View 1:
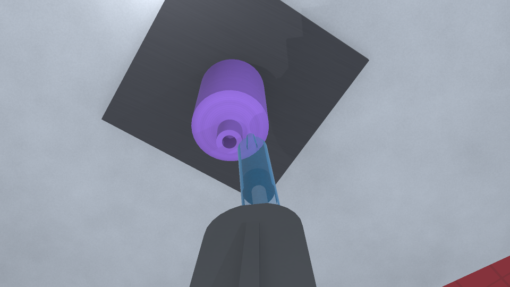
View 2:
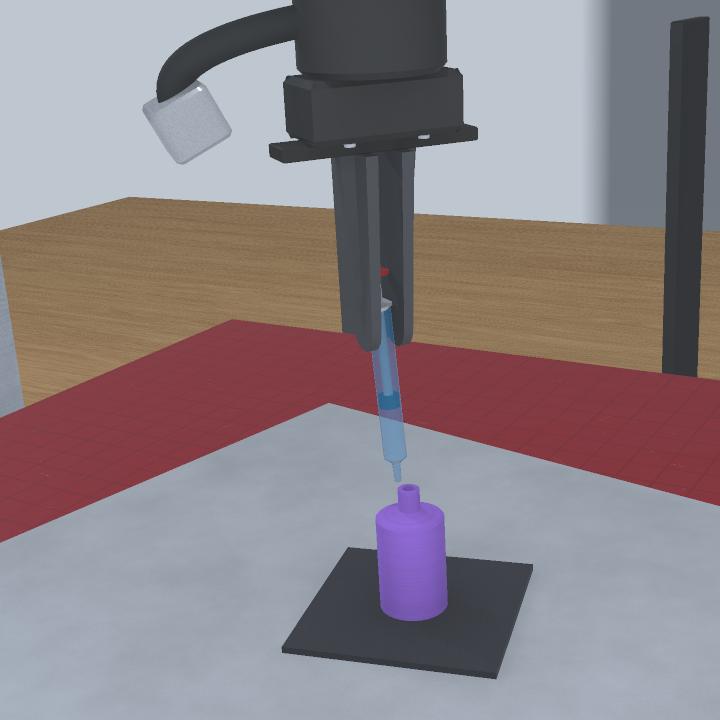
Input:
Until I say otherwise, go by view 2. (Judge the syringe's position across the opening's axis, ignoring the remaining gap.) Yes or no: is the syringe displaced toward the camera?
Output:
No
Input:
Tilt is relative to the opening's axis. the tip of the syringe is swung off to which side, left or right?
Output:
right
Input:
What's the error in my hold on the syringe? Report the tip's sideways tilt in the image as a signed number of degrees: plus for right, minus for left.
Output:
3°
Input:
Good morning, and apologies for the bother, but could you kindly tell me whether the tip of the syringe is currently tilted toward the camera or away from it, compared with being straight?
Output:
Toward
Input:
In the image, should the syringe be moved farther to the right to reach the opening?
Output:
Yes
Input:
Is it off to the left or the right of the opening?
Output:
left
